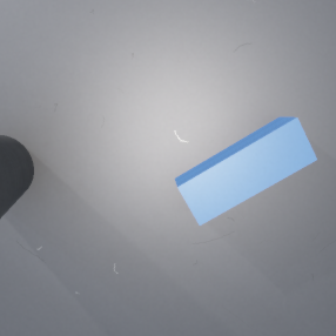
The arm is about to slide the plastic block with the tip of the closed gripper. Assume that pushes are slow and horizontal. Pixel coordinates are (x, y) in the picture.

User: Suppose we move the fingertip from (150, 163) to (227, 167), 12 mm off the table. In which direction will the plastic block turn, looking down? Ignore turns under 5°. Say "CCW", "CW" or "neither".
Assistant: CCW
